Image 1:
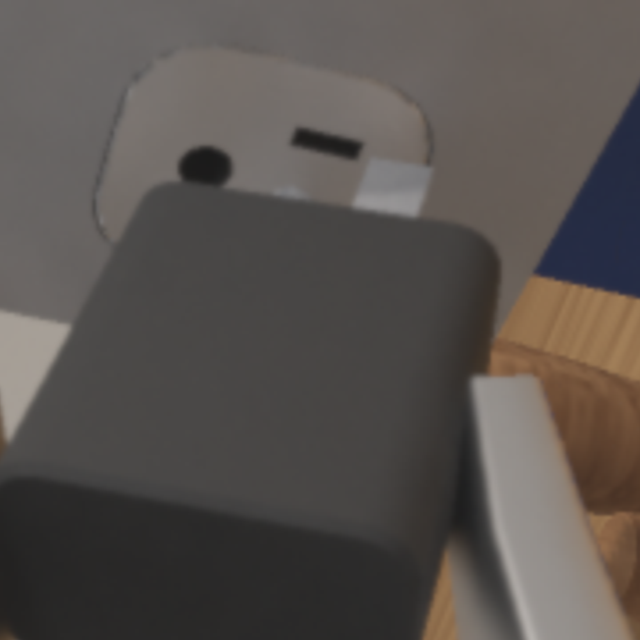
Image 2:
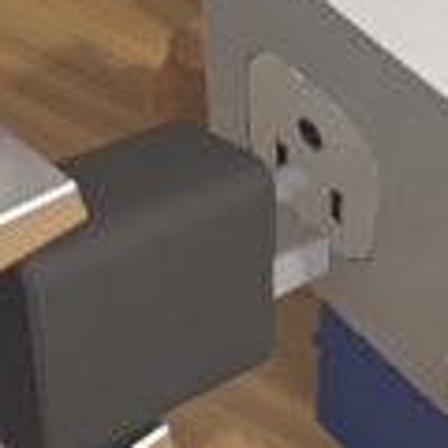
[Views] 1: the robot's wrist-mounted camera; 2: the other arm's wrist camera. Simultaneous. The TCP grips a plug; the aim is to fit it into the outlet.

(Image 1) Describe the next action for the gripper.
Tilt the plug's back end 15° to the right and 6° away from the viewer, pivoting on its tip. Turn it 17° clockwise, as seen from its back end. Shift the plug 8.9 mm to the left and 3.1 mm toward the viewer. Then slide it straight in.
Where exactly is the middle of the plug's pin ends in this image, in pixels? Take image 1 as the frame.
x=349, y=212
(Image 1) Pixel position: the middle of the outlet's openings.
x=260, y=180
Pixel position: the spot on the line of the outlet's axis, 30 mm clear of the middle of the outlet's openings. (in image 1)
x=268, y=386
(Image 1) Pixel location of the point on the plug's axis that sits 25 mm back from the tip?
x=291, y=360
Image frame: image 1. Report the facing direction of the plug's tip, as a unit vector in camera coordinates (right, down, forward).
[0.27, -0.67, 0.69]
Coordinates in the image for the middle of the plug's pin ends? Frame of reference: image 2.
x=298, y=208
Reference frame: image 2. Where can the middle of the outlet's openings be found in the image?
x=309, y=160
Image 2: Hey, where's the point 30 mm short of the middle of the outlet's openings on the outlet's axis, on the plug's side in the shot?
x=153, y=265
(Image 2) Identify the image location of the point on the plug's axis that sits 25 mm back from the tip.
x=176, y=262
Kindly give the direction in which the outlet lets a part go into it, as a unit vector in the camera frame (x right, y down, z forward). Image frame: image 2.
[0.77, -0.55, 0.33]
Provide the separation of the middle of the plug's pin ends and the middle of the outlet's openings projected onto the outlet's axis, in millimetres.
2.3
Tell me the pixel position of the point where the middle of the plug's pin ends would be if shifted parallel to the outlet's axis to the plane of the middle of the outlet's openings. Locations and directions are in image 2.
x=309, y=200
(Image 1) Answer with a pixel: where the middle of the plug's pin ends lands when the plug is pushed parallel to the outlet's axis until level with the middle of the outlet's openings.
x=347, y=198
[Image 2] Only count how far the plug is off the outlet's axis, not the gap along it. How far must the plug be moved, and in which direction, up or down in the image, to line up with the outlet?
5.2 mm up
